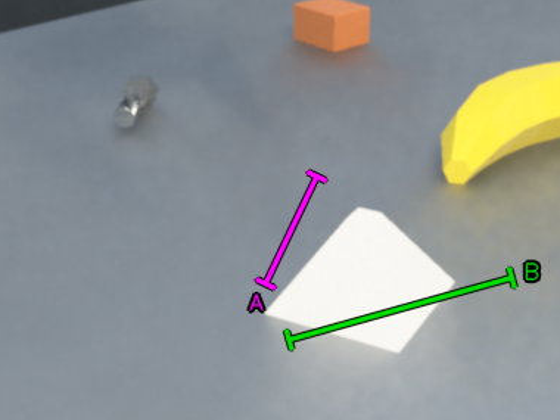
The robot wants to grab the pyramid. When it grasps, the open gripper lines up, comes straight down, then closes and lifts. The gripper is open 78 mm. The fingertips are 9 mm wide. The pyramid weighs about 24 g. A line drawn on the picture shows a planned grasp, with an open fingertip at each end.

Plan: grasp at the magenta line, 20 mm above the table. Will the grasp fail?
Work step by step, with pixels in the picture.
Open fingertips: (265, 283) and (316, 176)
Way in: clear.
Between the pads: nothing. They close 8 mm to the side of it.
Answer: Yes
